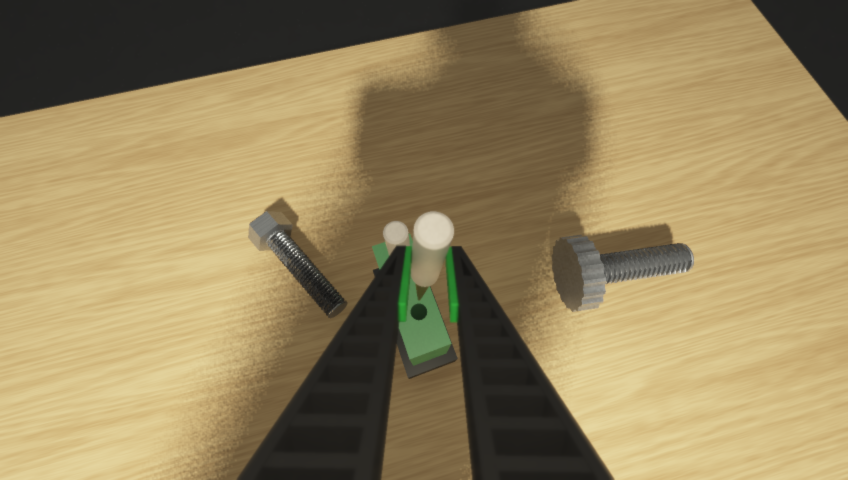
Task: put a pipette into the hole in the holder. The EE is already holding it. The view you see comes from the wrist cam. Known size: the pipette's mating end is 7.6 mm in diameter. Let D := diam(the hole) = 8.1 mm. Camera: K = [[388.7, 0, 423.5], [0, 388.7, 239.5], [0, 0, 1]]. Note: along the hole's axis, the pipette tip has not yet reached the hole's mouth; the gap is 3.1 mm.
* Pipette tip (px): (419, 299)
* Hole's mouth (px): (418, 311)
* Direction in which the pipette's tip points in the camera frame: [-0.05, 0.32, 0.95]
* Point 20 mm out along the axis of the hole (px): (417, 303)
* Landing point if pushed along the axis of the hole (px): (419, 300)
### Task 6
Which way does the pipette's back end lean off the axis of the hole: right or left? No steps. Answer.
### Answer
Right
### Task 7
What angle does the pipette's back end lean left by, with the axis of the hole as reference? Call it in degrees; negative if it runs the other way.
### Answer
-3
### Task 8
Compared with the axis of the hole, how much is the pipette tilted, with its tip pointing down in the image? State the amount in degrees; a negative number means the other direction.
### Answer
-2
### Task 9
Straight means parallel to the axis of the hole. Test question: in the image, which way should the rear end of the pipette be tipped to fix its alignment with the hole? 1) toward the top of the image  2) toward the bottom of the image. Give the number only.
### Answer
1
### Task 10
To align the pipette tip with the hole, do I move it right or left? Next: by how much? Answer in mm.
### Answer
Left, 0.2 mm
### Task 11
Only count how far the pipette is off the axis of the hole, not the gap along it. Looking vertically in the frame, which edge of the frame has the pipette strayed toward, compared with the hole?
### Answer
The top edge
